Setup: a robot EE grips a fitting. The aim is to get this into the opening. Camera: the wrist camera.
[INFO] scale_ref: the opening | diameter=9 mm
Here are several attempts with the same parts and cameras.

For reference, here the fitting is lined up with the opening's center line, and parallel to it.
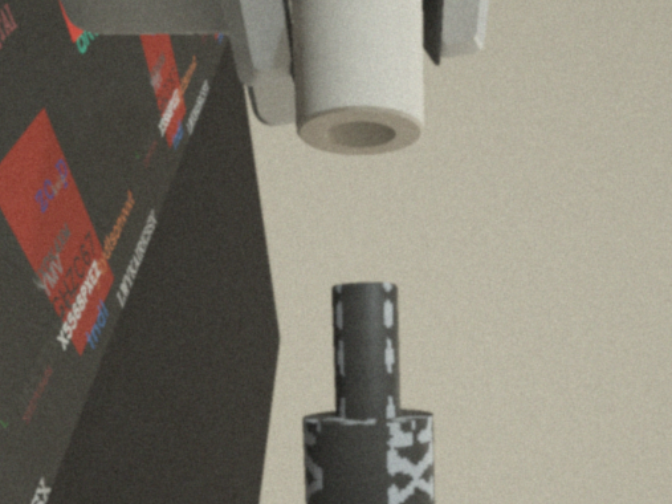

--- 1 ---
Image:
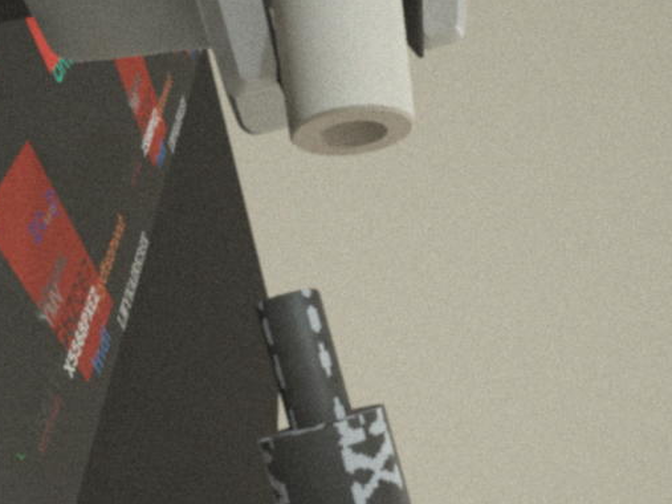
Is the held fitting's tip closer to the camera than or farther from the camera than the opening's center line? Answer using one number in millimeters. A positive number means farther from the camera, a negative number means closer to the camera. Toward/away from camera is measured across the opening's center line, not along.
1.0
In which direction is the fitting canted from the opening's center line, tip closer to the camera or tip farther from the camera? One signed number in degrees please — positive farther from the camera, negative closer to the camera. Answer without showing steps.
2
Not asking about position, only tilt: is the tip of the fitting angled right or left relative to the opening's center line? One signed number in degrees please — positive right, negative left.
-8
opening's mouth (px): [352, 135]

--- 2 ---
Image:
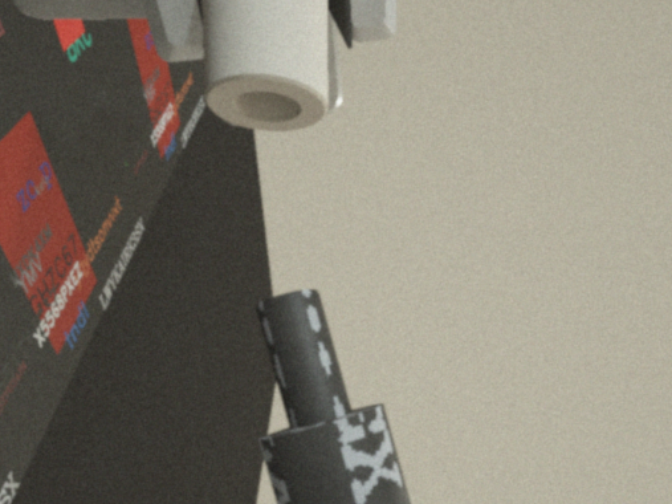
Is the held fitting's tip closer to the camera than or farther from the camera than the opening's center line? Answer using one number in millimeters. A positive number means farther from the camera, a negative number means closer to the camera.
-2.0
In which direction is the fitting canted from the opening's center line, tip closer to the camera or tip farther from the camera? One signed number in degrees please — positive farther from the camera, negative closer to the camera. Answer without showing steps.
3
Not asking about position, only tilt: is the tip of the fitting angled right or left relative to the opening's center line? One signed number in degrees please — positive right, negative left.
-15
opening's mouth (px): [267, 107]

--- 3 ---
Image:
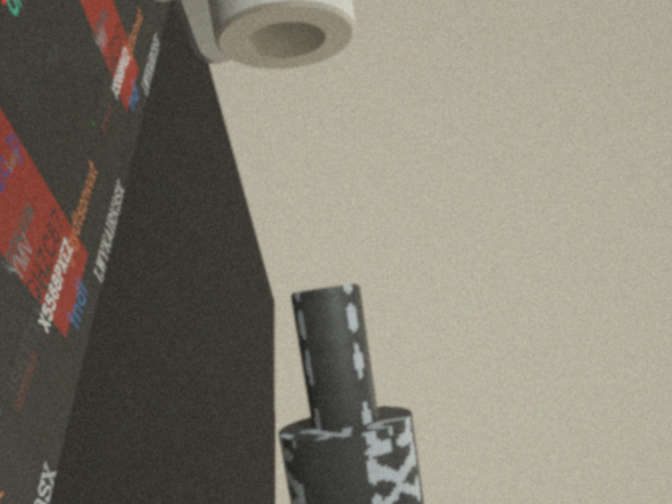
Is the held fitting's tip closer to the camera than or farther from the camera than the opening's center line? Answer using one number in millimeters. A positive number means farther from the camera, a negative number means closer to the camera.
0.1
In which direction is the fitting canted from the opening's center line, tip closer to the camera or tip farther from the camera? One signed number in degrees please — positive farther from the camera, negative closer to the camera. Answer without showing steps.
0
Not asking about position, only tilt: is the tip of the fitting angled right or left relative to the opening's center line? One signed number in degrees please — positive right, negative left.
0
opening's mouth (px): [287, 41]

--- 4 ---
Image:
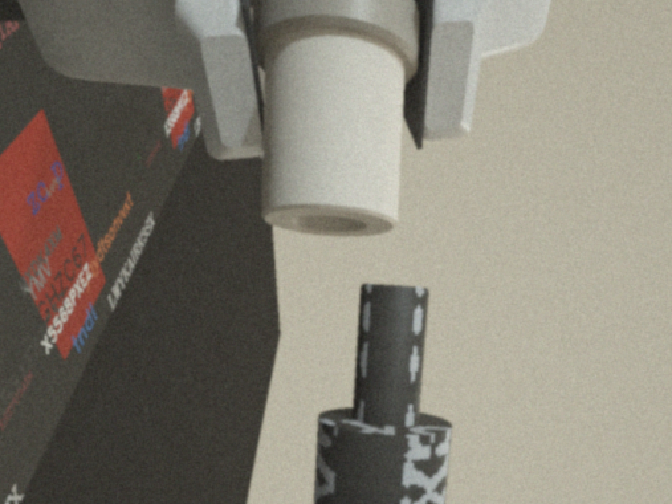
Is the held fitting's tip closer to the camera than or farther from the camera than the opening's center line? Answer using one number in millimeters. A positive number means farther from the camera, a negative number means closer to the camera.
1.6
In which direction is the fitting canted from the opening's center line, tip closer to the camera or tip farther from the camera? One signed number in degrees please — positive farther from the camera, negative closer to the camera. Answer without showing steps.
-4
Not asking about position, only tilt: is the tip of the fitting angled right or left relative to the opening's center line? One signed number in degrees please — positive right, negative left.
1
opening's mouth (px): [329, 224]

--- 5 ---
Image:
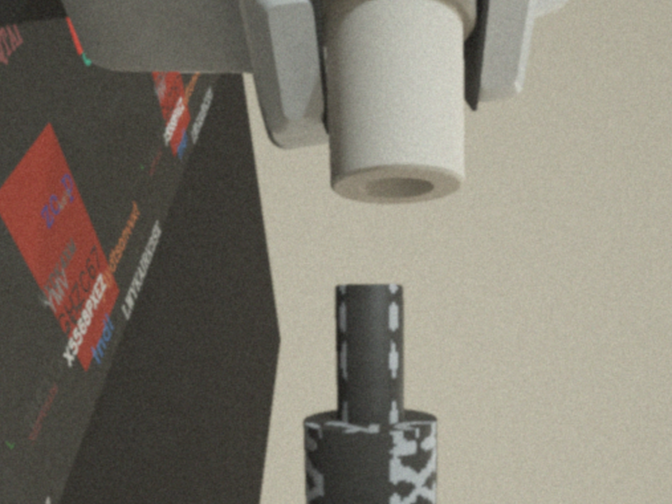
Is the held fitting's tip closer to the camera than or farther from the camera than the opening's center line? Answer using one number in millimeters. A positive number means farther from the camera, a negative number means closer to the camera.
1.4
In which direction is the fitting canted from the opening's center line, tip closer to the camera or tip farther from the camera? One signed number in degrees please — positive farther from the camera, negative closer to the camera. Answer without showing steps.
-4
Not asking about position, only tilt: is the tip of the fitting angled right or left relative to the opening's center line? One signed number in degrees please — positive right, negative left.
1
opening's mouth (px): [397, 188]

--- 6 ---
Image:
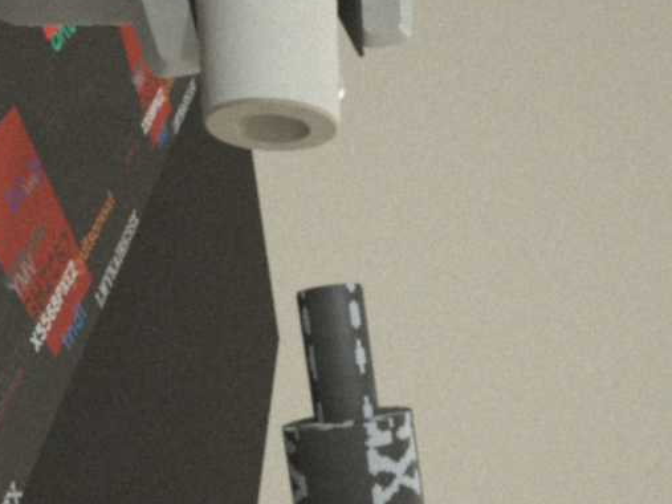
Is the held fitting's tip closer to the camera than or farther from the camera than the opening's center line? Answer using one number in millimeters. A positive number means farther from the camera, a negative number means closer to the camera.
2.9
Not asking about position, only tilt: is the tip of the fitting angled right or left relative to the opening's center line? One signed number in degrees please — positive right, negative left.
-6
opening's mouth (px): [273, 129]

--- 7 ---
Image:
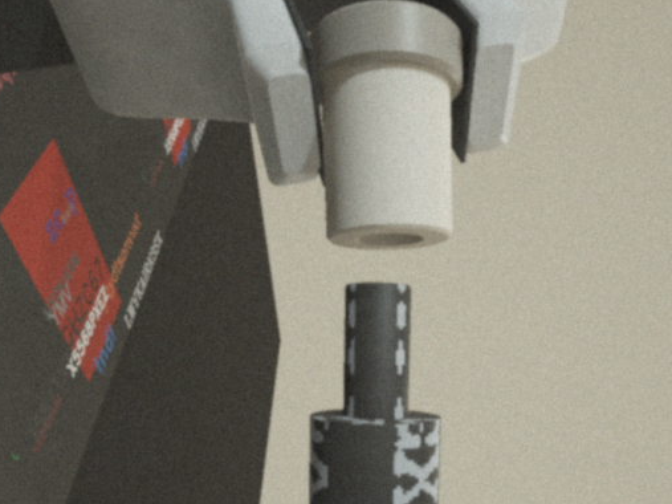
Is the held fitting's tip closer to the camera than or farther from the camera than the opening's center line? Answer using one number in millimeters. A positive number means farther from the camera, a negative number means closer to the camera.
0.0
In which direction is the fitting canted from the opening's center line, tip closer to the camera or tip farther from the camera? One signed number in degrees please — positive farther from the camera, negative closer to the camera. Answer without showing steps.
0
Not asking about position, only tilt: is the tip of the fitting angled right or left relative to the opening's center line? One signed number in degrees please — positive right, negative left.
3
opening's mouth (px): [389, 240]
